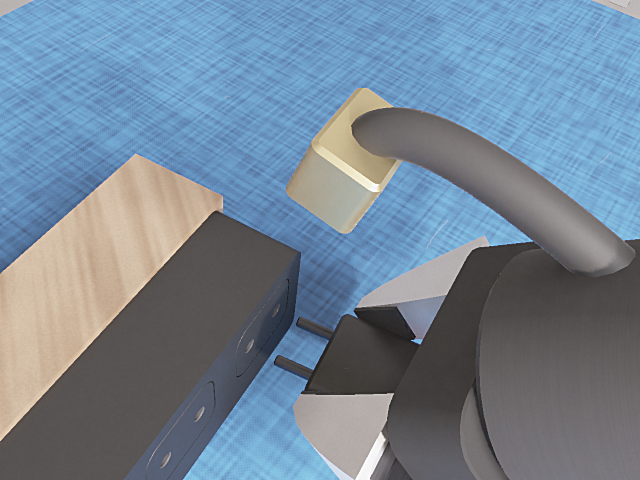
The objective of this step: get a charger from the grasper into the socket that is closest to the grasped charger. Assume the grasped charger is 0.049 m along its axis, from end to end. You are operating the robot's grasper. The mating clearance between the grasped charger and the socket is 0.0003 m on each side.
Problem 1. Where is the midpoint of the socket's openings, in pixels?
(263, 327)
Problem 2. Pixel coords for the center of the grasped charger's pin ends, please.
(287, 339)
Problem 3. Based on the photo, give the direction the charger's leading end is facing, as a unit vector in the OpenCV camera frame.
[-0.91, -0.37, 0.20]
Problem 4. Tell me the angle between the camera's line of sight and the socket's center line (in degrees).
75 degrees
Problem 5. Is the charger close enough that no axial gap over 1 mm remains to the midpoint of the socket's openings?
no
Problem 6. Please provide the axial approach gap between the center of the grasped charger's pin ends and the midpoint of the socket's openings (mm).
10.5 mm
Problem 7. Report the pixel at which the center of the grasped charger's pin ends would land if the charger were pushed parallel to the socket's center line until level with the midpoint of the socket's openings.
(263, 327)
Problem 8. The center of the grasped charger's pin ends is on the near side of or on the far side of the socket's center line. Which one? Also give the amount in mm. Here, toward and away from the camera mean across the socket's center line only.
far side, 0.2 mm
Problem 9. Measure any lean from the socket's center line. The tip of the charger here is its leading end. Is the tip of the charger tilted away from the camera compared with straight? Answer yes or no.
no
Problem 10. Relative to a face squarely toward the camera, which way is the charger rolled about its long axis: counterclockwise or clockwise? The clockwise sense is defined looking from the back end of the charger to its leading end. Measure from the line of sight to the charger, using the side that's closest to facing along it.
clockwise
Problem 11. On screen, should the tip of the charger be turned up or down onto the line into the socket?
up
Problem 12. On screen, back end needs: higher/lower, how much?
Lower, 4°
